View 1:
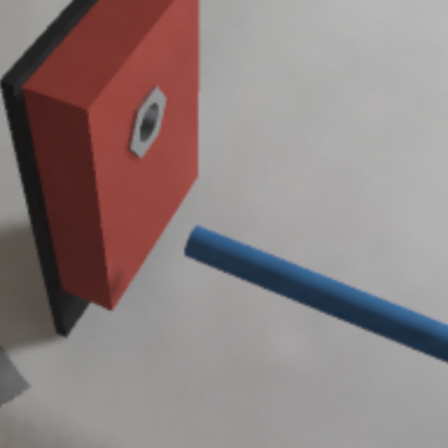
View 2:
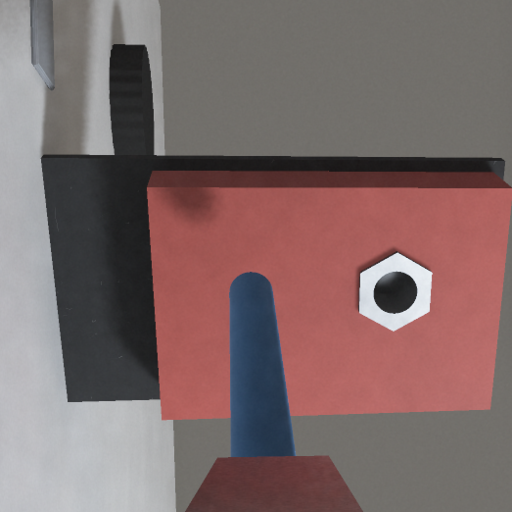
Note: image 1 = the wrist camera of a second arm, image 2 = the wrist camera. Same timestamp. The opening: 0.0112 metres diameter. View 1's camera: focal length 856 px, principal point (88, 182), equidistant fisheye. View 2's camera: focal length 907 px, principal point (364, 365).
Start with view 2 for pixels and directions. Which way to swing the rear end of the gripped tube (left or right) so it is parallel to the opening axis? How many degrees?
0 degrees
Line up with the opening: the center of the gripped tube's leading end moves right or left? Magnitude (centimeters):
right, 3.28 cm
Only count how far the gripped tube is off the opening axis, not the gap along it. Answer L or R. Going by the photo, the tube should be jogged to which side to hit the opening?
R
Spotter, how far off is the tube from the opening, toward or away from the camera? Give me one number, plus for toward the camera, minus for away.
+16.3 mm
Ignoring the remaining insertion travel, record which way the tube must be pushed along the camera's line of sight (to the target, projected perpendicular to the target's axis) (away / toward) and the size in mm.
Away, 16.3 mm
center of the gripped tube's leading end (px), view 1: (191, 240)
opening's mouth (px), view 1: (149, 122)
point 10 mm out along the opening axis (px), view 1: (182, 134)
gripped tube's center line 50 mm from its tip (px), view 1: (351, 305)
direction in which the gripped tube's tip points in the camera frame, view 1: [-0.86, -0.34, 0.39]
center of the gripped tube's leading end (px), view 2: (251, 292)
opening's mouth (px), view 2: (395, 292)
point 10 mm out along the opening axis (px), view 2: (402, 306)
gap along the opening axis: 1.60 cm
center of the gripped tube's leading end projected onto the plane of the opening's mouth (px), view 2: (249, 270)
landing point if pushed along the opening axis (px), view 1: (143, 221)
